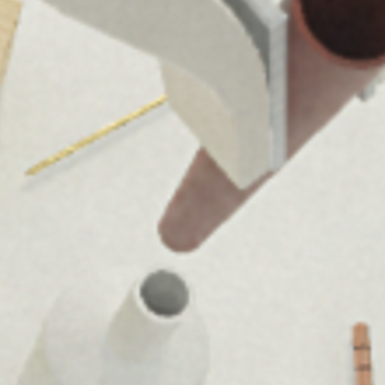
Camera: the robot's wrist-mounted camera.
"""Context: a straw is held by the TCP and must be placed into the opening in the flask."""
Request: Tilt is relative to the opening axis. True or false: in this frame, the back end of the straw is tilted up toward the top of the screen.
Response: False

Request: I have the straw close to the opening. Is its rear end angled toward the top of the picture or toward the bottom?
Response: Bottom

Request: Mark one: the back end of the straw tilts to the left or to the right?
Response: left

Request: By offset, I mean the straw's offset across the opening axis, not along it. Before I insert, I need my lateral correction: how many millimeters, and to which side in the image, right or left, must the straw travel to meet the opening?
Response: 3.6 mm, right

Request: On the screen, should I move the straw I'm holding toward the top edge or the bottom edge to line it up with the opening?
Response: bottom
